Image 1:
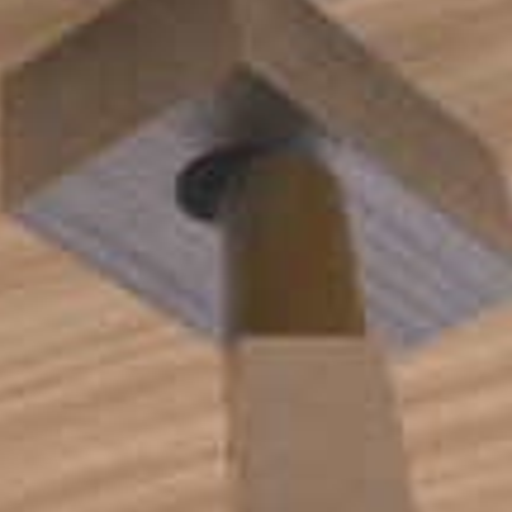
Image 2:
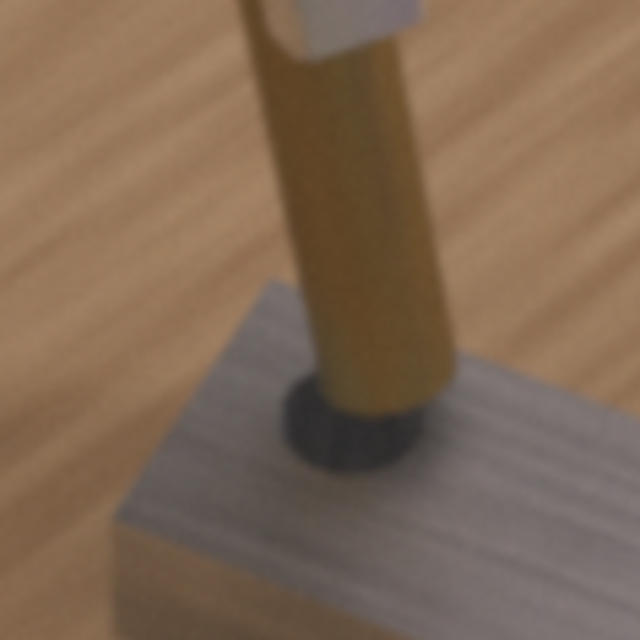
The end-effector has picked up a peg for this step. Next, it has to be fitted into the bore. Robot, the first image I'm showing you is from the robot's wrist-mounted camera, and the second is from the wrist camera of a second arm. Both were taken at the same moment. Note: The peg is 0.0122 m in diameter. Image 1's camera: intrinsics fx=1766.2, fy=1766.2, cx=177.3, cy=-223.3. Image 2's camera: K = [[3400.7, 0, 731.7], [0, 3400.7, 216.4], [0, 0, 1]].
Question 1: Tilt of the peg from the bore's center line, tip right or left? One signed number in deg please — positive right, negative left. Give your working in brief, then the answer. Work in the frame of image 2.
Tip at [390, 373]
30 mm back along its center line: [328, 72]
If it were straight, that would be at [408, 135]
The difference has a component of 84.7 px left
At about 12.38 px/mm, that's 84.7 / 12.38 = 6.8 mm
Its tail end leans asin(6.8 / 30) = 13° that way, so its tip points right
=> 13
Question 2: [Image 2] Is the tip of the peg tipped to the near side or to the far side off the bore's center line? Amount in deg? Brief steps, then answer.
If it were straight, the peg would be seen about 40° from end-on
It's seen about 57° from end-on
Its tail end leans 57 - 40 = 17° to the far side, so its tip points to the near side
=> near side, 17 deg
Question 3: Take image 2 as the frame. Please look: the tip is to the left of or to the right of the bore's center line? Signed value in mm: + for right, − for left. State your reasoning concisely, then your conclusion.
Tip at [390, 373], bore at [350, 418]
Gap along the axis ≈ 3.4 mm
Pushed straight in, it lands at [388, 398]
Its miss has a component of 36.3 px right
Scale that way ≈ 11.52 px/mm
Offset = 36.3 / 11.52 = 3.2 mm
=> 3.2
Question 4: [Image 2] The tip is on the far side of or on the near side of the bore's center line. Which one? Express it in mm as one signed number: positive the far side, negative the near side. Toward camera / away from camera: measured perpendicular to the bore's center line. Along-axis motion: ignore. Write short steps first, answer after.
Image 2: tip at [390, 373], bore at [350, 418]
Image 1: tip at [282, 208], bore at [237, 186]
Let g be the gap along the axis, d the offset away from image 2's camera, and s the offset to the right in image 2
s ≈ 3.1 mm
In image 2 it looks 4.1 mm out along the axis: 0.63 g + 0.78 d - 0.01 s = 4.1
In image 1 it looks 2.5 mm out along the axis: 0.79 g - 0.51 d + 0.34 s = 2.5
Solving: g = 3.5 mm, d = 2.5 mm
=> 2.5
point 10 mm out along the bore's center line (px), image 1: [248, 274]
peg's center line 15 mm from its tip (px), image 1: [292, 302]
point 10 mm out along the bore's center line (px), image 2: [355, 344]
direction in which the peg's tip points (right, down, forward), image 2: [0.12, 0.85, 0.52]
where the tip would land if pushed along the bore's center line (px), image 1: [278, 179]
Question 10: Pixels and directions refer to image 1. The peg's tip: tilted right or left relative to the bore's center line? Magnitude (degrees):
right, 2 deg
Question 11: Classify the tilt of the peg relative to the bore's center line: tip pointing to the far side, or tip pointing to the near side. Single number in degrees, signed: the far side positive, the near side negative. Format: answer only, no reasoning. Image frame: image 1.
21
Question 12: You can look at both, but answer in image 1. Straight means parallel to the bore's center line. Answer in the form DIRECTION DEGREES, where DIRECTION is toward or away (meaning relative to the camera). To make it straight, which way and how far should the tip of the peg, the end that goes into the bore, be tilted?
toward 21
